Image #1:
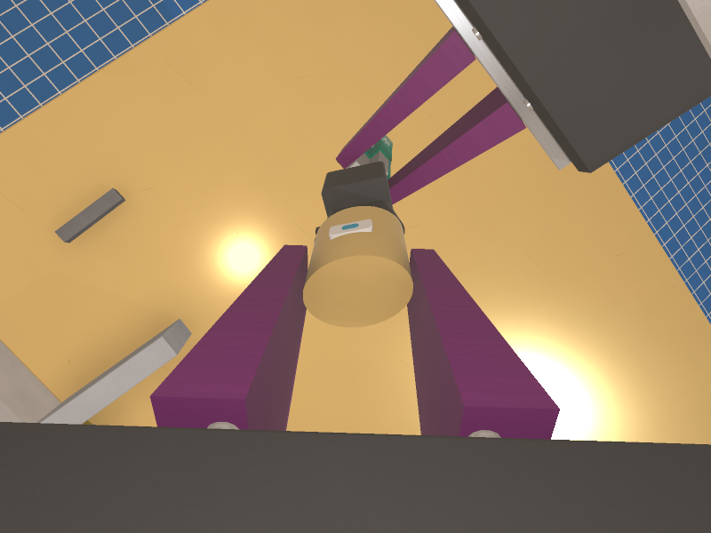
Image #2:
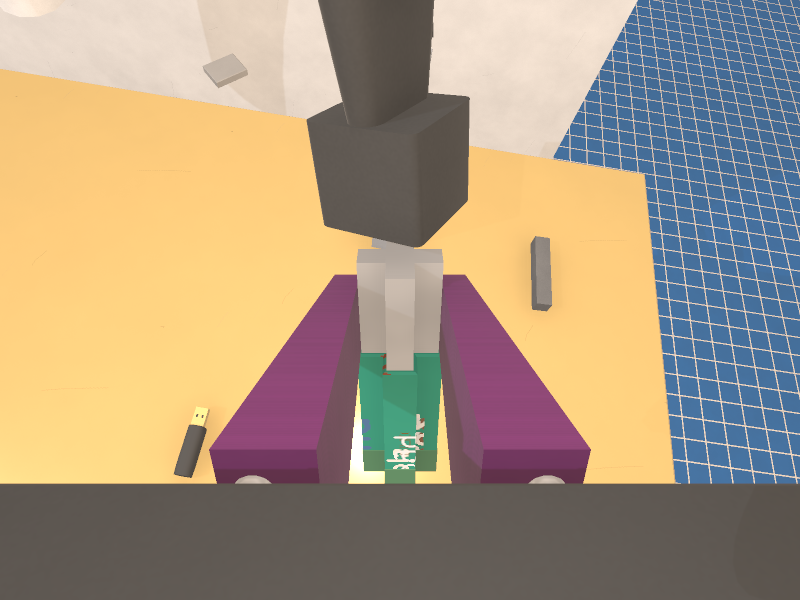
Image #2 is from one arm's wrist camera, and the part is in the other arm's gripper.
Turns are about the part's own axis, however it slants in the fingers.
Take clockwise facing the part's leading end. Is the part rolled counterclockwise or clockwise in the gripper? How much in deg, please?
14° clockwise
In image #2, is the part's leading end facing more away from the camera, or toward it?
Away
